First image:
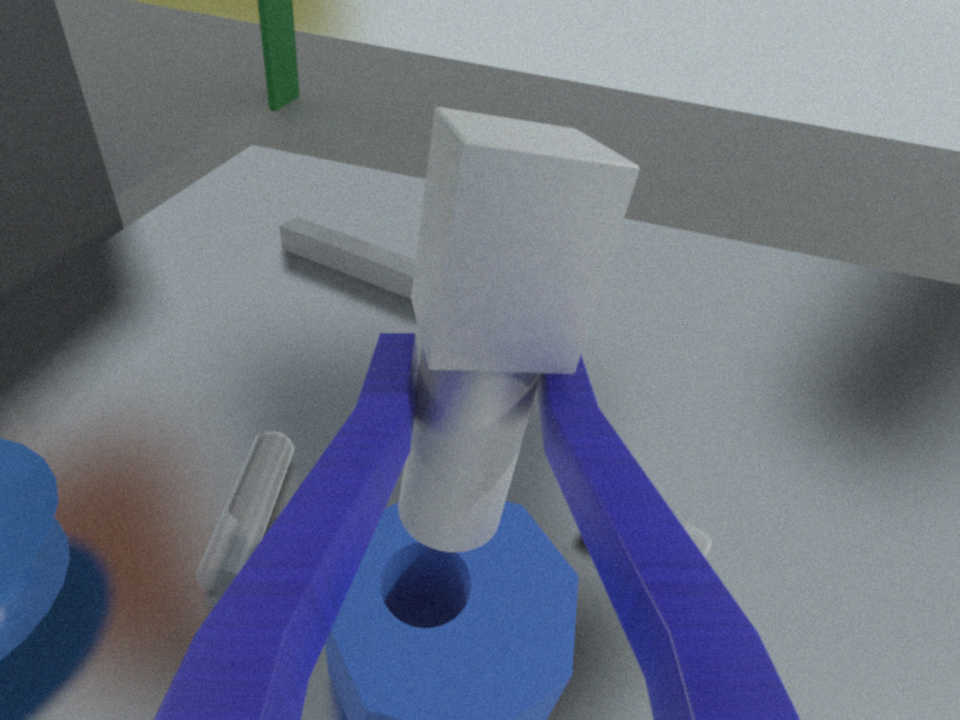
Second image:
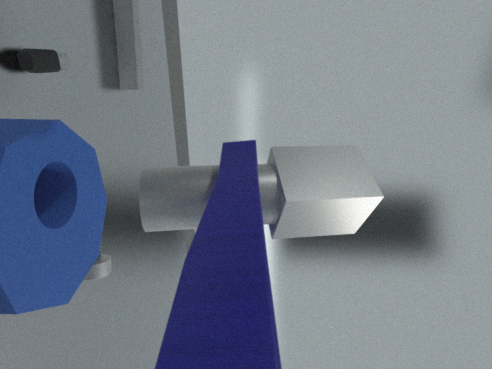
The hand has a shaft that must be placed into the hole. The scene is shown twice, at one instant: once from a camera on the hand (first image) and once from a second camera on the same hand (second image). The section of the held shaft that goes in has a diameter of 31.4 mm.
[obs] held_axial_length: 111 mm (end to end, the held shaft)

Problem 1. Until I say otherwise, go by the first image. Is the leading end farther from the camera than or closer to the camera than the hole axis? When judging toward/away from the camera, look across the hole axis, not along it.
Farther
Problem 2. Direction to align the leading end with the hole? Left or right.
Left
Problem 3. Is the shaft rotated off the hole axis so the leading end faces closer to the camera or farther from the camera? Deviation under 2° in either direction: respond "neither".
Closer
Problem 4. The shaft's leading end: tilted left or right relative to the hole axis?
Left
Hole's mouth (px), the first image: (426, 582)
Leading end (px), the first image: (449, 510)
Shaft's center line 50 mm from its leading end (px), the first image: (477, 376)
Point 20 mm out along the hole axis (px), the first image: (430, 551)
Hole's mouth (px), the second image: (58, 195)
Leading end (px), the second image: (145, 199)
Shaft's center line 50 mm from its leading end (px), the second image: (246, 194)
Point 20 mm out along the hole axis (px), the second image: (101, 195)
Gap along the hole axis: 39.2 mm
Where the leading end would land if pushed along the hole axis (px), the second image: (64, 197)
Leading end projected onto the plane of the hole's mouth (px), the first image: (439, 575)
